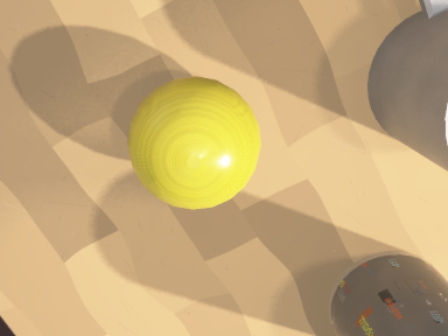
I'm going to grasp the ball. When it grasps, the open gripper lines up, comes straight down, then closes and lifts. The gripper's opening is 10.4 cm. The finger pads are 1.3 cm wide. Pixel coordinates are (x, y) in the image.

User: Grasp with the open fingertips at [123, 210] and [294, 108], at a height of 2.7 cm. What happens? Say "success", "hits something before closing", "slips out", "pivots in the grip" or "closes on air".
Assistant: success
